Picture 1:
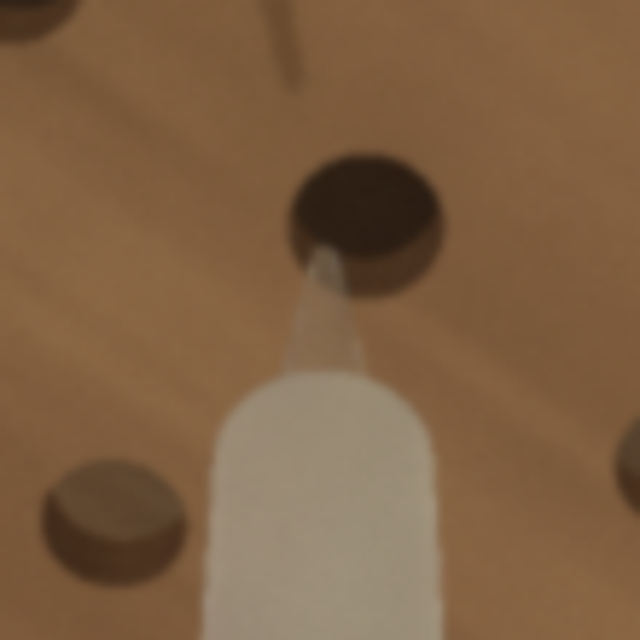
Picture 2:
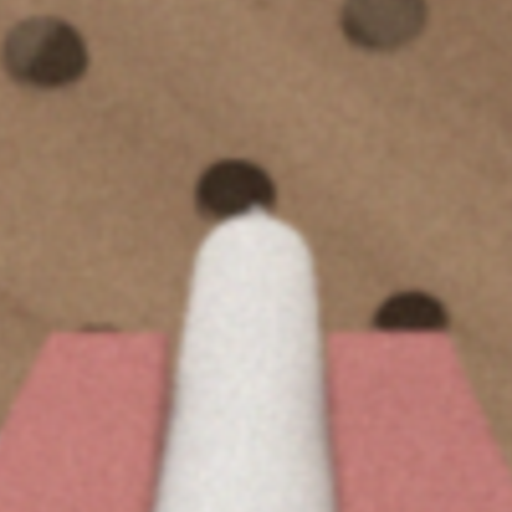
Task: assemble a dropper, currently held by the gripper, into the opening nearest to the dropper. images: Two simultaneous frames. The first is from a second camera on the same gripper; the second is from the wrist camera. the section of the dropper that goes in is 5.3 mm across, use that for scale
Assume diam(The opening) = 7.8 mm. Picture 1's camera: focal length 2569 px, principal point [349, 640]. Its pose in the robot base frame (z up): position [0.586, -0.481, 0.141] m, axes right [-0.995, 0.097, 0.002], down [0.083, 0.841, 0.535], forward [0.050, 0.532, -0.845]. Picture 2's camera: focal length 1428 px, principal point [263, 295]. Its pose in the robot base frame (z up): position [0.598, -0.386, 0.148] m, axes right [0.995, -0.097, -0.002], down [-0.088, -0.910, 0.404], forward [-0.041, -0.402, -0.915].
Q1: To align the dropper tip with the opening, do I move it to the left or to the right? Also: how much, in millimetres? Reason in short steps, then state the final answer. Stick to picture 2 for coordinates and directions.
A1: Tip at [256, 211], opening at [235, 197]
Gap along the axis ≈ 3.5 mm
Pushed straight in, it lands at [256, 198]
Its miss has a component of 21.7 px to the right
Scale that way ≈ 10.71 px/mm
Offset = 21.7 / 10.71 = 2.0 mm
So: Left, 2.0 mm

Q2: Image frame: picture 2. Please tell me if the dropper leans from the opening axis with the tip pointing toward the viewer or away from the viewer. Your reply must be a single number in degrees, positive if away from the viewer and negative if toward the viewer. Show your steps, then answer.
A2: If it were straight, the dropper would be seen about 21° from end-on
It's seen about 15° from end-on
Its rear end leans 21 - 15 = 6° toward the viewer, so its tip points away from the viewer
So: +6

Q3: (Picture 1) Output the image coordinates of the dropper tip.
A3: [324, 255]

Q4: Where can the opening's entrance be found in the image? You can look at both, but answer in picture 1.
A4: [366, 227]

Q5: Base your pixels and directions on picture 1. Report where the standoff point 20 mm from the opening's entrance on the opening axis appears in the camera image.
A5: [369, 413]

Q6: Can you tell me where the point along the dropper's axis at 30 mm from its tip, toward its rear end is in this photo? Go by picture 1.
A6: [322, 629]

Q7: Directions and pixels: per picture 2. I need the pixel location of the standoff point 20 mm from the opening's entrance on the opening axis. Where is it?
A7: [229, 282]

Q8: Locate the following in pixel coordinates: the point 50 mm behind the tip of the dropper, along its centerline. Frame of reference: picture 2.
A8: [248, 442]

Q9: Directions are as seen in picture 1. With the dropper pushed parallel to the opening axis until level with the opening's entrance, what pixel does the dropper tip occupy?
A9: [325, 226]
